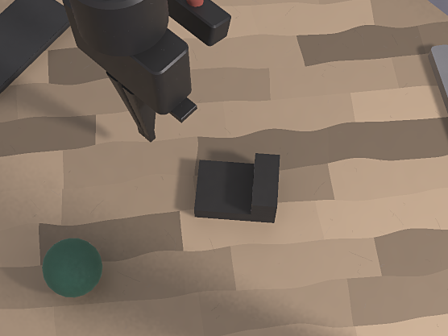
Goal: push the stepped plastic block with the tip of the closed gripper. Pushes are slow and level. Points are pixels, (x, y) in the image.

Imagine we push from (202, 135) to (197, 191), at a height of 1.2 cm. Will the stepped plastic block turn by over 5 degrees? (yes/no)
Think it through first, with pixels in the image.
In the image, it goes mostly down.
The center of mass is at (244, 189).
The push's line passes left of the center of mass.
Pushing down, left of the center of mass, turns it counterclockwise.
Answer: yes
